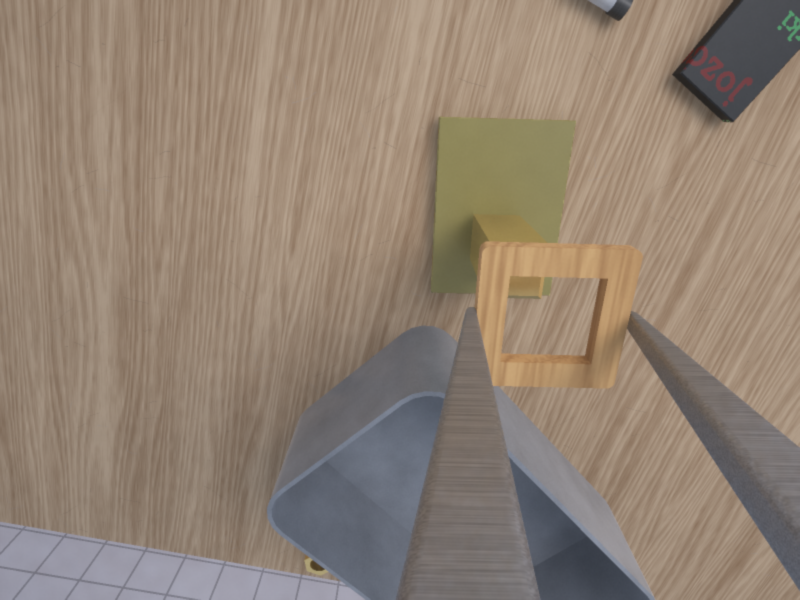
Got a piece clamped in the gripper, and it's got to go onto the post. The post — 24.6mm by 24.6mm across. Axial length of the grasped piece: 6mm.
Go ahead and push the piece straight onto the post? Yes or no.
Yes. It's lined up and straight, so guide it straight on.

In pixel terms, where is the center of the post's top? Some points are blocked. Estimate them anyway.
[517, 273]

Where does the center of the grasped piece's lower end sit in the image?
[547, 314]

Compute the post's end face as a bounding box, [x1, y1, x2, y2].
[490, 248, 544, 296]

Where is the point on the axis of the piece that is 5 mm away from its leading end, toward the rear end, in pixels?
[551, 320]

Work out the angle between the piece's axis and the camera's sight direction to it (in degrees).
28.5

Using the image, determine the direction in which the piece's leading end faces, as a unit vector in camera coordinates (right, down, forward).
[0.00, -0.38, 0.92]

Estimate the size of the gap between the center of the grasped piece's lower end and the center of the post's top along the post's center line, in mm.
42

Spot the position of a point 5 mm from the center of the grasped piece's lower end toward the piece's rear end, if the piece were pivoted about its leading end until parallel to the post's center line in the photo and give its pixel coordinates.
[551, 320]

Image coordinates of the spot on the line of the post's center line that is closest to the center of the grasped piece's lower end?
[542, 312]

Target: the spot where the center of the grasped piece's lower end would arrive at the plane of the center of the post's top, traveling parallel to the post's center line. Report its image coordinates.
[520, 274]
